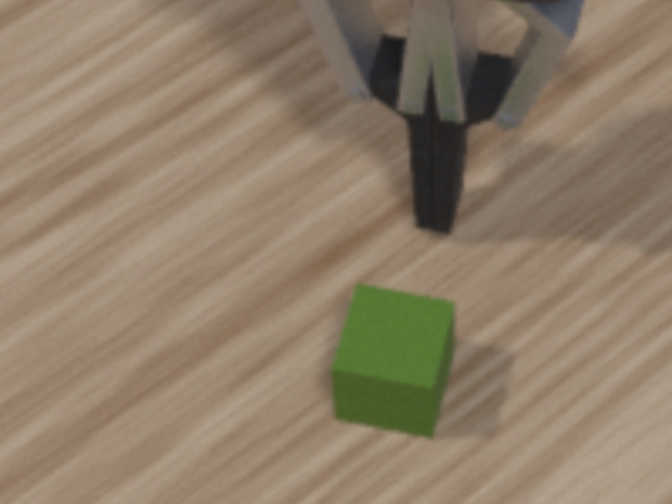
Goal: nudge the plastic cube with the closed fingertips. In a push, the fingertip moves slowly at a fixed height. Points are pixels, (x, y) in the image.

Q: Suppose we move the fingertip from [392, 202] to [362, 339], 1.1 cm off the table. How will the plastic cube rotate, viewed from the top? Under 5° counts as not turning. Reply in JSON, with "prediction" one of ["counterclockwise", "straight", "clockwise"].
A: {"prediction": "counterclockwise"}
